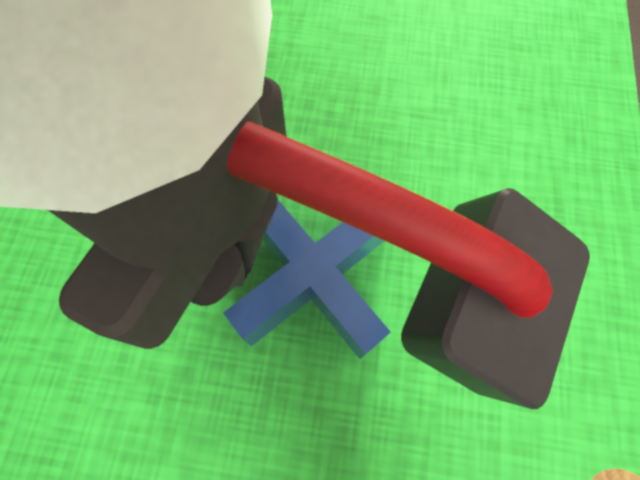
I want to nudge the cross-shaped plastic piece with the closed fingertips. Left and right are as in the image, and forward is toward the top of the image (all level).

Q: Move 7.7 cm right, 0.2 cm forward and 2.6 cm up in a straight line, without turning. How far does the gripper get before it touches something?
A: About 1.3 cm
